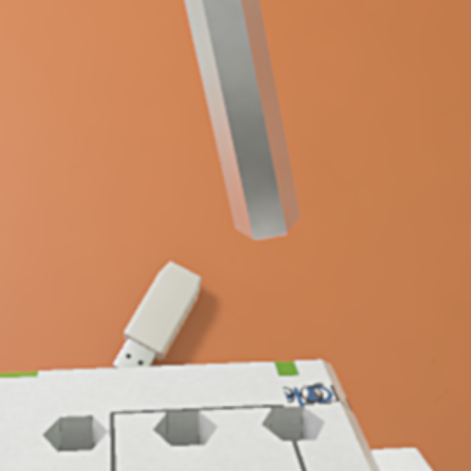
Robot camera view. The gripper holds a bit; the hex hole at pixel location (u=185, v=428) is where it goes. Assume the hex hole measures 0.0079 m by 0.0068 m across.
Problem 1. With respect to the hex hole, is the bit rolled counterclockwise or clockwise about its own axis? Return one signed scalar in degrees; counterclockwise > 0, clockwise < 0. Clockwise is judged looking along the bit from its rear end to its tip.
-7
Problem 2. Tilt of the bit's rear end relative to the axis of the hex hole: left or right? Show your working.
Tip at [268, 226]
20 mm back along its center line: [234, 61]
If it were straight, that would be at [276, 53]
The difference has a component of 41.7 px left
At about 9.43 px/mm, that's 41.7 / 9.43 = 4.4 mm
Its rear end leans asin(4.4 / 20) = 13° that way, so its tip points right
=> left
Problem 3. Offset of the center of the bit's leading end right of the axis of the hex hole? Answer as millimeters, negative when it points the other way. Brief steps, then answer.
Tip at [268, 226], hex hole at [185, 428]
Gap along the axis ≈ 24.6 mm
Pushed straight in, it lands at [260, 410]
Its miss has a component of 74.4 px right
Scale that way ≈ 8.28 px/mm
Offset = 74.4 / 8.28 = 9.0 mm
=> +9.0
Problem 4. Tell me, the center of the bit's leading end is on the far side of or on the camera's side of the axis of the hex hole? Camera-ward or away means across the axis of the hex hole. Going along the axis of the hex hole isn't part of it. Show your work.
Tip at [268, 226], hex hole at [185, 428]
Gap along the axis ≈ 24.6 mm
Pushed straight in, it lands at [260, 410]
Its miss has a component of 21.0 px away from the camera
Scale that way ≈ 4.97 px/mm
Offset = 21.0 / 4.97 = 4.2 mm
=> far side
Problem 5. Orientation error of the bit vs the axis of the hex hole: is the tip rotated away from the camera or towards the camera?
away
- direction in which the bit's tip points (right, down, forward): [0.22, 0.90, 0.37]
